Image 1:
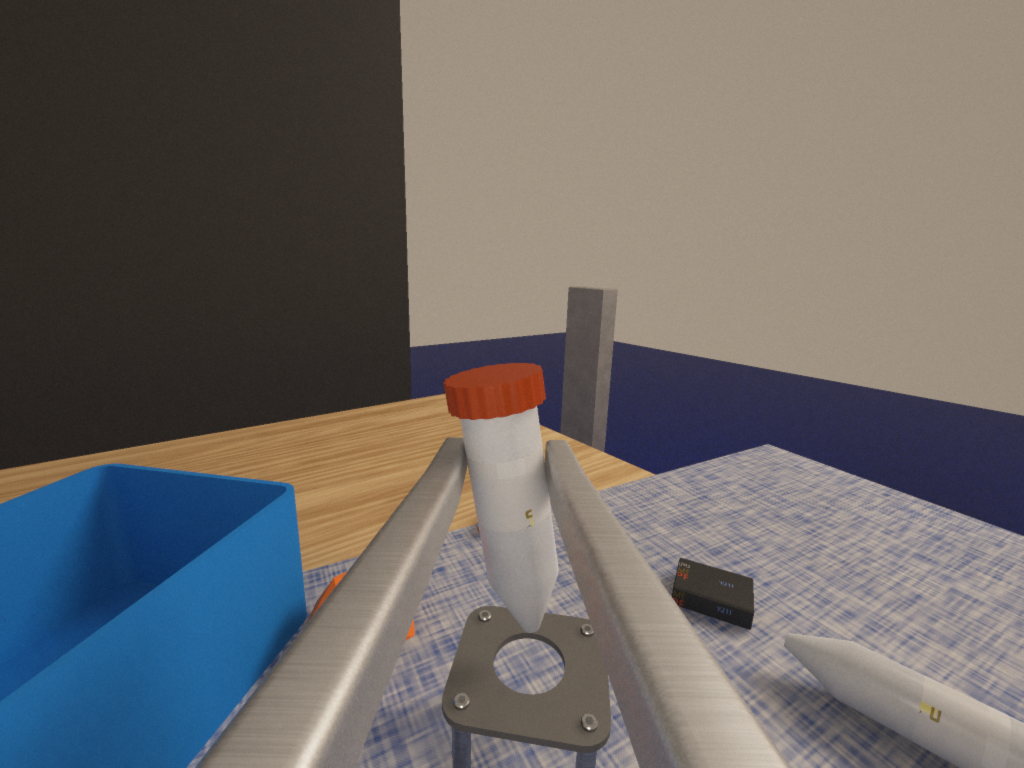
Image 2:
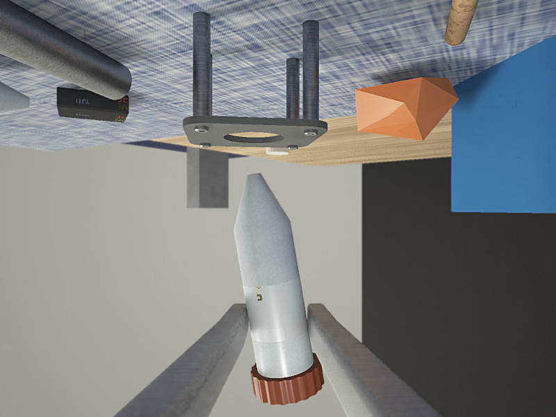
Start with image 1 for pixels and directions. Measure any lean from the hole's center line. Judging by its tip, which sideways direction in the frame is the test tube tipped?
Right
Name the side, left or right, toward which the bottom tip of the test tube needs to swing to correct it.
left
